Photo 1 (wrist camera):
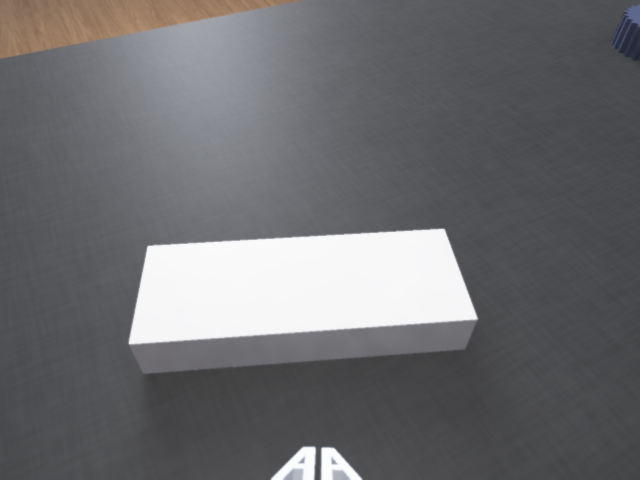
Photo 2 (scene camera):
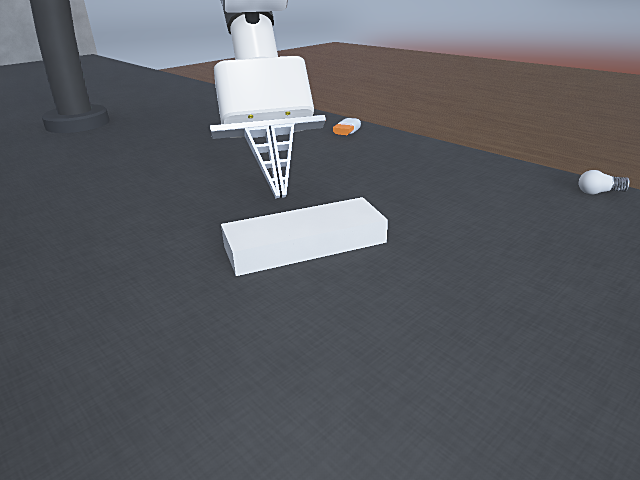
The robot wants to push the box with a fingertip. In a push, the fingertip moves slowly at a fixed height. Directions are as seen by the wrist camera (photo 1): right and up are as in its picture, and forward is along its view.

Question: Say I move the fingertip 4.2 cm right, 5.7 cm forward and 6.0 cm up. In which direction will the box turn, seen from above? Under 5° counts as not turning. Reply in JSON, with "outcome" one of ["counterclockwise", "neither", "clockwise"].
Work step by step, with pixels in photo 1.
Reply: The push goes from [318, 459] to [418, 257].
In photo 1, it goes mostly up.
The center of mass is at [303, 296]. Projected to the push's height, it's at [303, 289].
The push's line passes right of the center of mass.
Pushing up, right of the center of mass, turns it counterclockwise.
Answer: {"outcome": "counterclockwise"}

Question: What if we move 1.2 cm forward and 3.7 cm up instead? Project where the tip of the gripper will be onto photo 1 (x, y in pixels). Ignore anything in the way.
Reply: [318, 330]
